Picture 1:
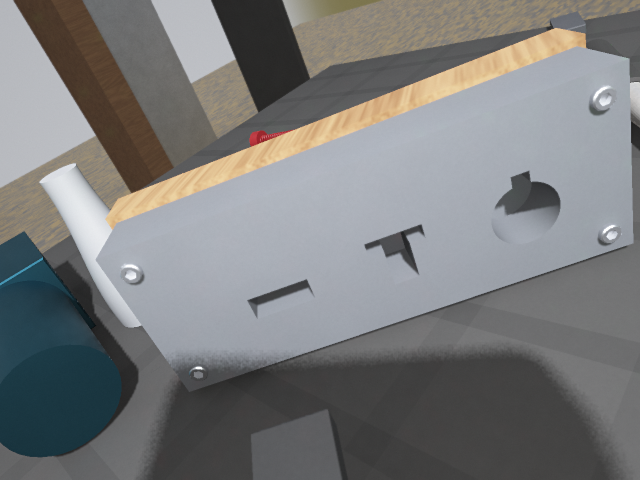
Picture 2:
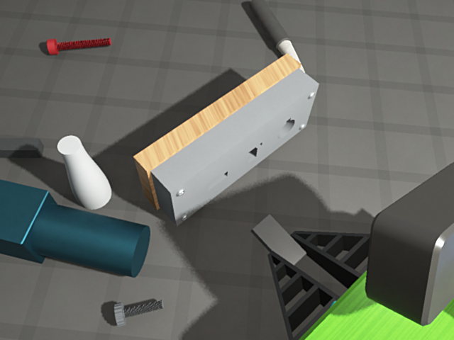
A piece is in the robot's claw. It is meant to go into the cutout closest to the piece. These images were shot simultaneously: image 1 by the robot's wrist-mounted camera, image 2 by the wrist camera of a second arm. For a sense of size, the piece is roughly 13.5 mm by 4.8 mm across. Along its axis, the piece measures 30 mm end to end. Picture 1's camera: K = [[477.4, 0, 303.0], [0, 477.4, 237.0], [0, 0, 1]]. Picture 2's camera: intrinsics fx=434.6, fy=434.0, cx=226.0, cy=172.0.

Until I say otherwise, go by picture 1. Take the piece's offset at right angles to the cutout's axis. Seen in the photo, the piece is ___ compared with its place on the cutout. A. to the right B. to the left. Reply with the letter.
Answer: A

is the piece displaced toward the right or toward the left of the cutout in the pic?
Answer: toward the right

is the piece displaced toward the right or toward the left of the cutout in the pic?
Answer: toward the right

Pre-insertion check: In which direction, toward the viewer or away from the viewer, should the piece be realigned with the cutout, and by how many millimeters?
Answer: Toward the viewer, 0.9 mm

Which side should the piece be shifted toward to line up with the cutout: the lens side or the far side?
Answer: the lens side

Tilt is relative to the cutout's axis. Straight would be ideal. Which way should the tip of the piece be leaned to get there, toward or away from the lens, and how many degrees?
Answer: Away from the lens, 7°

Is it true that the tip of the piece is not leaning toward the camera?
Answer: No

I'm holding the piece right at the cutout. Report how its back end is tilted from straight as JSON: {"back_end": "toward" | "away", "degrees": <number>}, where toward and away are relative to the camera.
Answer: {"back_end": "away", "degrees": 7}

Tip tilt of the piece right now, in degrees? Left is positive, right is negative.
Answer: +3°

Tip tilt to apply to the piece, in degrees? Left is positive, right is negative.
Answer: -3°

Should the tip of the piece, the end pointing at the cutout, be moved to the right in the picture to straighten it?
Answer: Yes
